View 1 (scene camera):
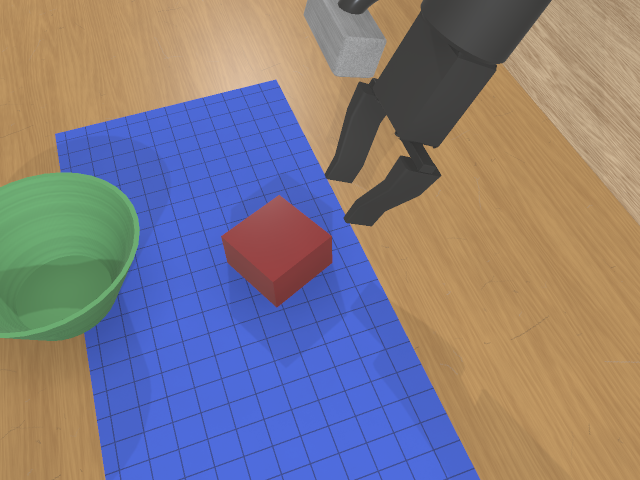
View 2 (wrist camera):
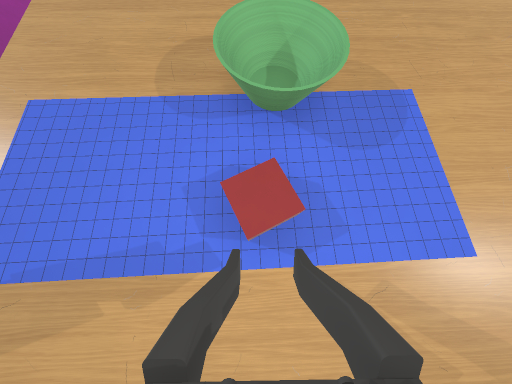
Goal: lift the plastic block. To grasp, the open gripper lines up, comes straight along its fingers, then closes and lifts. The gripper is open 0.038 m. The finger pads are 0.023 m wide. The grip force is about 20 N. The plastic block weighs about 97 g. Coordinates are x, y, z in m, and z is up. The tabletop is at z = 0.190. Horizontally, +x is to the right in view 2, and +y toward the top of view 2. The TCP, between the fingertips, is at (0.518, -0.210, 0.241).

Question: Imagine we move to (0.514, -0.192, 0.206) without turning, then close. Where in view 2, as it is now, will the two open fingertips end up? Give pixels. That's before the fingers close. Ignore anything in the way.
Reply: (238, 239) and (279, 239)

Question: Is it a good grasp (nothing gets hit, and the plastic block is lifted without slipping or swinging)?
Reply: No
